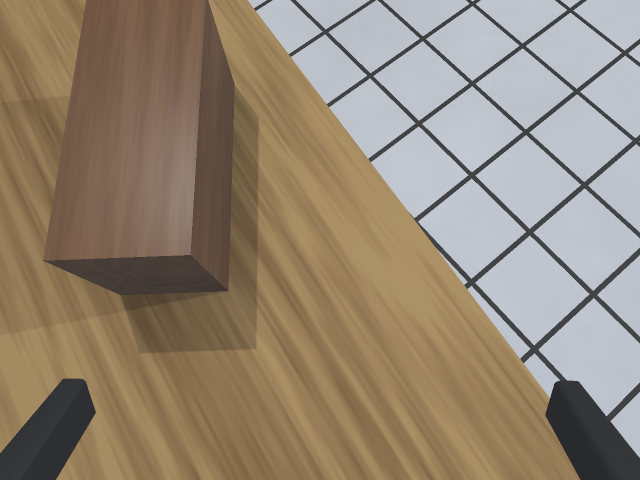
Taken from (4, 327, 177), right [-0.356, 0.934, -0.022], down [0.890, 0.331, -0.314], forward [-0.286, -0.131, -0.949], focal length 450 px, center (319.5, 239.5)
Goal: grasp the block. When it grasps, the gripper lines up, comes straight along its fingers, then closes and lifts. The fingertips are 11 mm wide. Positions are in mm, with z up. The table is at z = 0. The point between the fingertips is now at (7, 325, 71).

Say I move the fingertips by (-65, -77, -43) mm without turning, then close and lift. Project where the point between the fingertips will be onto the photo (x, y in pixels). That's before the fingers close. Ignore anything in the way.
(192, 147)

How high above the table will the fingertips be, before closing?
28 mm

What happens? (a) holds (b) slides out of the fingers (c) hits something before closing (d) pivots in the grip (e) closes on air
a
